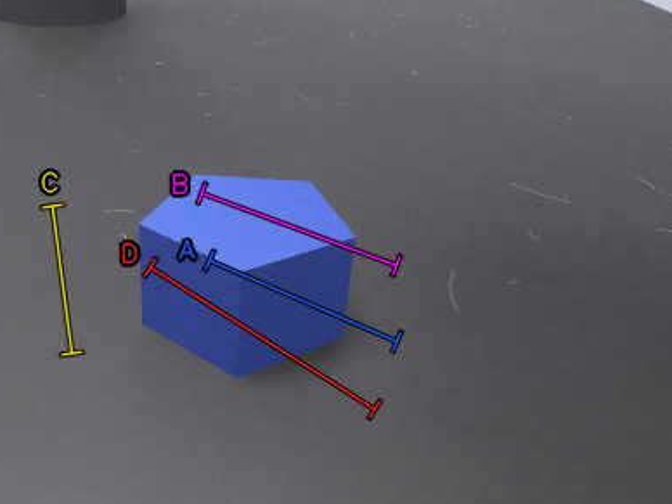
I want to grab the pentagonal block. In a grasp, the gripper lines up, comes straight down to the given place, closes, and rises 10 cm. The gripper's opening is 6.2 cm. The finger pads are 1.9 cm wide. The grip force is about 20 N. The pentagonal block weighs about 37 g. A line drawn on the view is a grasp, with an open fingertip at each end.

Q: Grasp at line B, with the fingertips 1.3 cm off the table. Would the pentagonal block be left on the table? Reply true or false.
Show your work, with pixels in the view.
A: Open fingertips: (201, 193) and (396, 265)
Way in: clear.
The fingers overlap it by 1.5 cm from their tips.
They meet a corner or a slope.
That's too steep for friction to hold.
Answer: true
